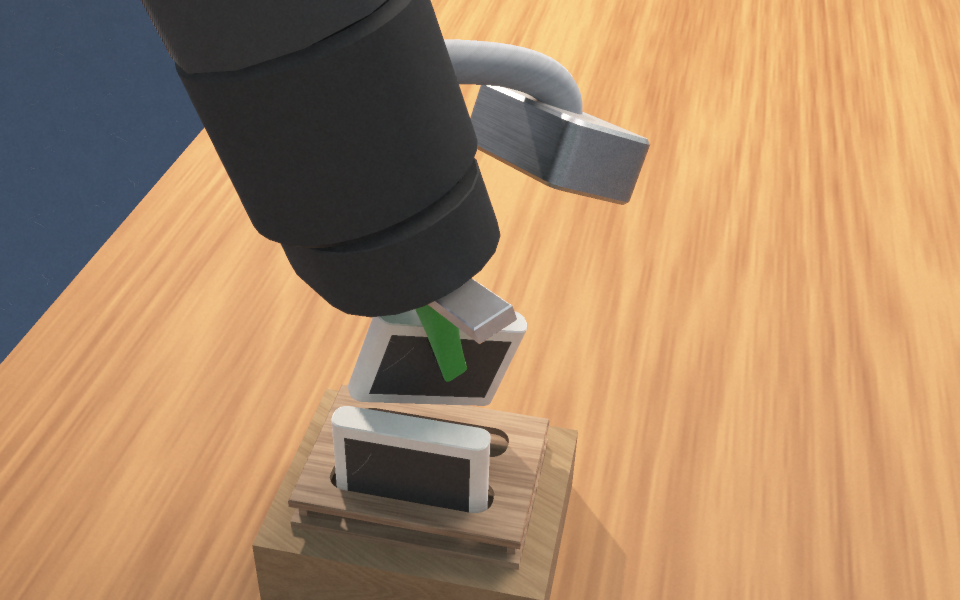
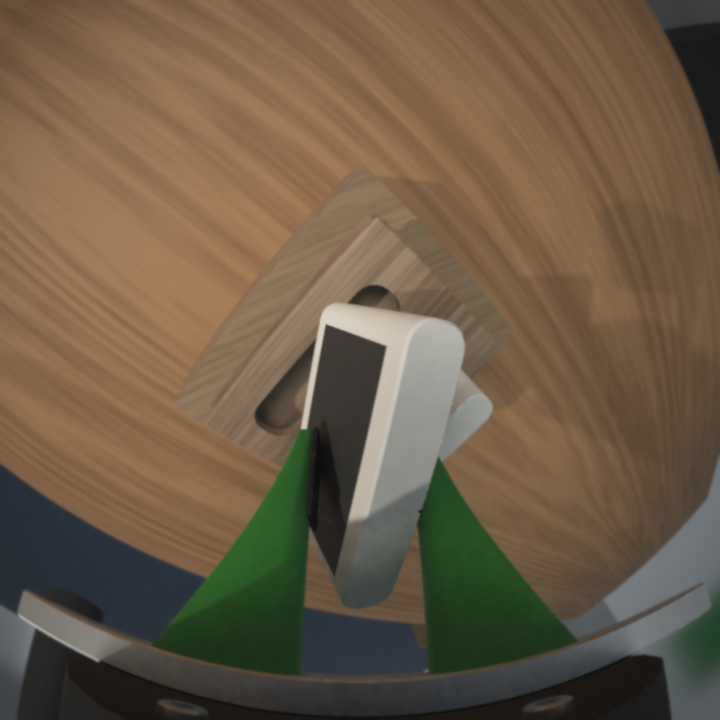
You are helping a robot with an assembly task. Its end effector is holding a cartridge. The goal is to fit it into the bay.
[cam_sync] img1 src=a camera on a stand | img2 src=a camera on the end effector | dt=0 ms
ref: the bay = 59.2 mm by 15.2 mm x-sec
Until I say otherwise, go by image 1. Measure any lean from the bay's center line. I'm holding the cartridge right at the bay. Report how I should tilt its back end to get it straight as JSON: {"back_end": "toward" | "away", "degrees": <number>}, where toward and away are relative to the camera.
{"back_end": "away", "degrees": 4}
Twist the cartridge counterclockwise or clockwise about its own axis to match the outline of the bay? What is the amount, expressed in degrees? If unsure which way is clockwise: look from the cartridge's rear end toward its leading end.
Clockwise, 27 deg
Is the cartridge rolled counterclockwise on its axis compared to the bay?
Yes
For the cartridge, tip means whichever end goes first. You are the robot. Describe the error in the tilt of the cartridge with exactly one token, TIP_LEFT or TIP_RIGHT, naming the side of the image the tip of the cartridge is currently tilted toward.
TIP_LEFT
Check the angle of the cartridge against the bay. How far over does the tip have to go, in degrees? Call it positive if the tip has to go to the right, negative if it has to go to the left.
+17°
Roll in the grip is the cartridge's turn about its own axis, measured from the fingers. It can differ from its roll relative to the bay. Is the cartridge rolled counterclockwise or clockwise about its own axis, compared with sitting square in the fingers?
Clockwise
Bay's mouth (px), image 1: (430, 431)
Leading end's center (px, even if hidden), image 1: (421, 393)
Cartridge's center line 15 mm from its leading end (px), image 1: (433, 365)
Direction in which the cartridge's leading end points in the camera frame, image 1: [-0.32, 0.71, 0.63]
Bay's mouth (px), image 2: (323, 366)
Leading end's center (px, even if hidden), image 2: (324, 411)
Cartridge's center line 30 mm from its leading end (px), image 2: (374, 466)
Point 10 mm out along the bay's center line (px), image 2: (327, 383)
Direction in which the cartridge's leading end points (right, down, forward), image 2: [-0.39, -0.20, 0.90]
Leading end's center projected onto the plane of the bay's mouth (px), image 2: (317, 375)
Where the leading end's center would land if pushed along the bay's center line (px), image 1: (421, 431)
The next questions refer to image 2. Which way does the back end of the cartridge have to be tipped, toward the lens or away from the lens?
Away from the lens
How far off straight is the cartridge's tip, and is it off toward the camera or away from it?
11°, away from the camera
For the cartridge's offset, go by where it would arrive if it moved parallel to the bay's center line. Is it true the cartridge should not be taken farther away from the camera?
Yes
